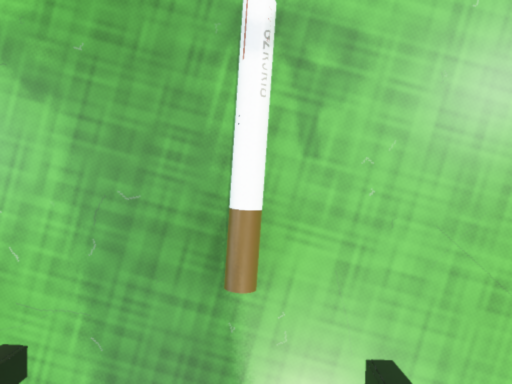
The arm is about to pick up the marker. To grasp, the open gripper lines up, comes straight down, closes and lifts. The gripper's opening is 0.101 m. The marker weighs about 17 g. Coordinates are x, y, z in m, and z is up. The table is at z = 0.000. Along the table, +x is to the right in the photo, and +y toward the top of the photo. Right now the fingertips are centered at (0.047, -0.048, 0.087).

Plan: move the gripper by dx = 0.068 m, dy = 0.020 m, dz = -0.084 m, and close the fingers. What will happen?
A finger hits the marker on the way in.

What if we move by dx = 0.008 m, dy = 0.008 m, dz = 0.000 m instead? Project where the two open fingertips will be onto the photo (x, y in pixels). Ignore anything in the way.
(54, 334) and (393, 348)
